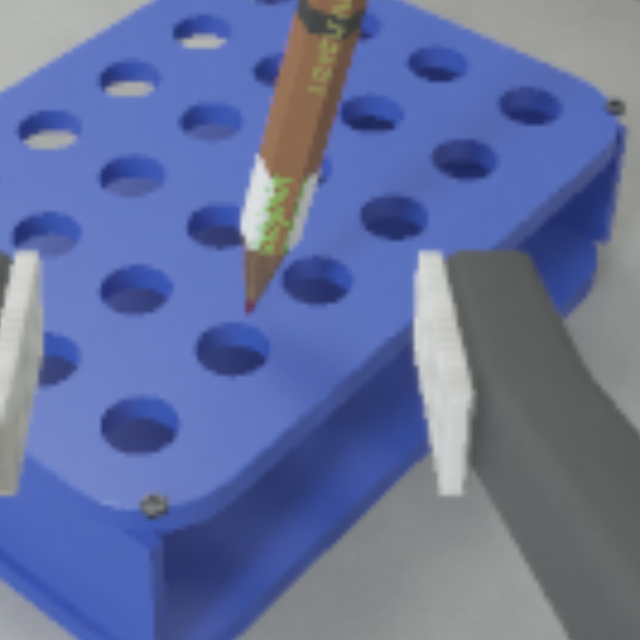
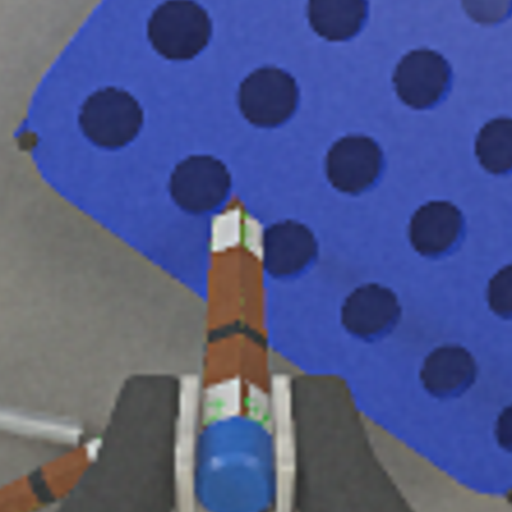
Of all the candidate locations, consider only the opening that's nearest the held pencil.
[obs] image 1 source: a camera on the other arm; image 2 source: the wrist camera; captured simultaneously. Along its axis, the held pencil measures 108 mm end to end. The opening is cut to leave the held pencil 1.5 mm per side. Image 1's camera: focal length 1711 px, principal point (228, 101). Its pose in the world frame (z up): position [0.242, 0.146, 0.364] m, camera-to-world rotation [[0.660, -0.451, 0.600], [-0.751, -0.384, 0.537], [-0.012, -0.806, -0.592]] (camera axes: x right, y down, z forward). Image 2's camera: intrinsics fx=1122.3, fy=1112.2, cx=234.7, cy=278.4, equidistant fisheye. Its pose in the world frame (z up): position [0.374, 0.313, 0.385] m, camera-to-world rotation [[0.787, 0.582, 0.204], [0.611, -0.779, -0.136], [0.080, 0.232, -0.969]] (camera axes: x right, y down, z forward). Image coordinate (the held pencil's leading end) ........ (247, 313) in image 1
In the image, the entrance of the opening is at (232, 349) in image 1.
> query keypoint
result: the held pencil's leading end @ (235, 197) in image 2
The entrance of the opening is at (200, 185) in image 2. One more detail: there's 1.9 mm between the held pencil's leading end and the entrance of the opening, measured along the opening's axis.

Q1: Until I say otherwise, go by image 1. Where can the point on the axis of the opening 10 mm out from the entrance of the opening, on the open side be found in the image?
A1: (232, 307)
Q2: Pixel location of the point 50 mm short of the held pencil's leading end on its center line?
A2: (303, 109)
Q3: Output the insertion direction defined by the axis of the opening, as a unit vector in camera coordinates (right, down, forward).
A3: [0.01, 0.81, 0.59]
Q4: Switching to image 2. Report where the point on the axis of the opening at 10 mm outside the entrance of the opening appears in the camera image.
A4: (203, 193)
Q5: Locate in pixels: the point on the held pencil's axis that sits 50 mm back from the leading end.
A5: (235, 297)
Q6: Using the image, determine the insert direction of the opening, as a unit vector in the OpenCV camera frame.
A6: [-0.08, -0.23, 0.97]
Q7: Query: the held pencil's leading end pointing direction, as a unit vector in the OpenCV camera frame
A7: [0.00, -0.41, 0.91]
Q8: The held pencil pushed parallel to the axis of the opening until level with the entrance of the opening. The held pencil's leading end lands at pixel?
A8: (234, 195)
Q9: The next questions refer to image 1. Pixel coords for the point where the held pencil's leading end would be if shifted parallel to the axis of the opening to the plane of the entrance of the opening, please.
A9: (247, 321)
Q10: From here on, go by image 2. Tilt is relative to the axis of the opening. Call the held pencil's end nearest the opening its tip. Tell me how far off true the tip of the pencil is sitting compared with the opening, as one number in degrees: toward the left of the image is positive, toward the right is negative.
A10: -5°
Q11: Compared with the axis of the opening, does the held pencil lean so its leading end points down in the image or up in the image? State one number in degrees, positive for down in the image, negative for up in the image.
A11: -11
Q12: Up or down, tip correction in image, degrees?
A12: Down 11°
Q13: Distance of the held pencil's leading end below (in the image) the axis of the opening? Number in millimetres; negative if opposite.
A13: 2.3
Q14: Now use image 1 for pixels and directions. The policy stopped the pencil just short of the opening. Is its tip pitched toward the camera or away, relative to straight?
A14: Its tip is pitched away from the camera.
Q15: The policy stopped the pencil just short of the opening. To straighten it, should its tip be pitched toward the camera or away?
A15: Its tip should be pitched toward the camera.
